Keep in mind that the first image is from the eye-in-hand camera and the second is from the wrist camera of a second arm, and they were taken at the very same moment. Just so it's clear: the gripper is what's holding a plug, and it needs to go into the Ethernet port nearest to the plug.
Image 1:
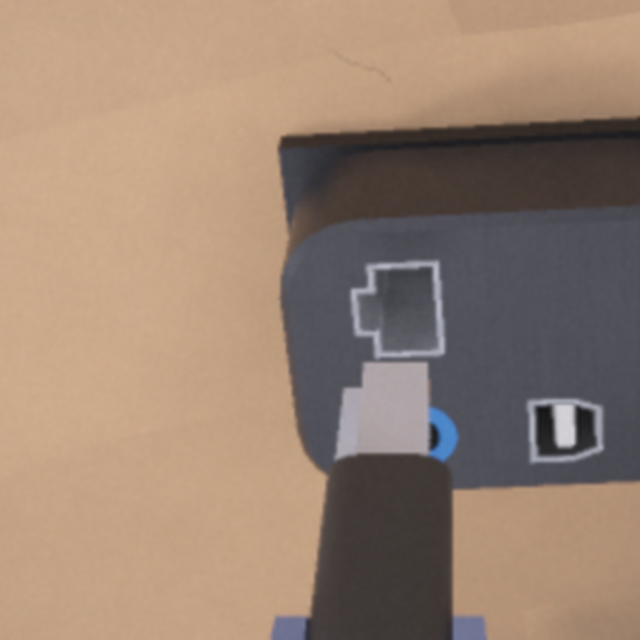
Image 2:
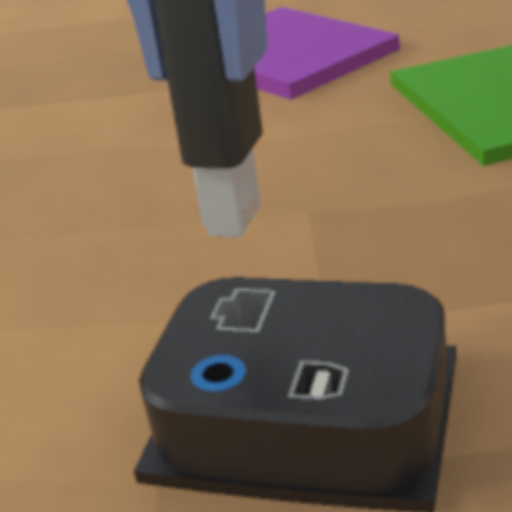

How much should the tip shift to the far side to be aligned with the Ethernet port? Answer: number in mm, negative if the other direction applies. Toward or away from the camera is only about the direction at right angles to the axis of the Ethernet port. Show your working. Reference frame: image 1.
Image 1: tip at [397, 405], Ethernet port at [406, 309]
Image 2: tip at [234, 220], Ethernet port at [246, 309]
Let g be the gap along the axis, d the offset away from image 1's camera, and s the offset to the right in image 1
s ≈ -0.4 mm
In image 1 it looks 9.8 mm out along the axis: 0.6 g + 0.8 d = 9.8
In image 2 it looks 16.7 mm out along the axis: 0.81 g - 0.52 d - 0.27 s = 16.7
Solving: g = 19.1 mm, d = -2.1 mm
So: +2.1
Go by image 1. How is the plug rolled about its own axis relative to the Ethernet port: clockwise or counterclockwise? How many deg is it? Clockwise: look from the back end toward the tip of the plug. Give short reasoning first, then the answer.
Across its tip, its midline runs from [355, 405] to [439, 405]
Matched to the Ethernet port, that would run from [355, 407] to [439, 404]
So it's rolled about 3° clockwise
So: 3 degrees clockwise
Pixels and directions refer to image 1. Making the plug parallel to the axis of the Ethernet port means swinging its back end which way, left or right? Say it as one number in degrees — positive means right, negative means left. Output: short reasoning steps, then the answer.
Tip at [397, 405]
20 mm back along its center line: [388, 558]
If it were straight, that would be at [388, 558]
The difference has a component of 0.0 px left
At about 11.06 px/mm, that's 0.0 / 11.06 = 0.0 mm
Its back end leans asin(0.0 / 20) = 0° that way
So: 0
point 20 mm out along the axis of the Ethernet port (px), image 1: [400, 428]
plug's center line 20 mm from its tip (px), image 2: [219, 123]
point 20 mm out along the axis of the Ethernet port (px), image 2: [231, 222]
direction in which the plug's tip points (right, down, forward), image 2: [0.12, 0.90, 0.42]
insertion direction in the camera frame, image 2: [0.12, 0.90, 0.42]
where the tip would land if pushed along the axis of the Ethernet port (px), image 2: [248, 303]
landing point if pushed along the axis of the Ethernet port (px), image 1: [403, 295]
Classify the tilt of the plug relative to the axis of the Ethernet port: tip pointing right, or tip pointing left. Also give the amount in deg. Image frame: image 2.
0 degrees
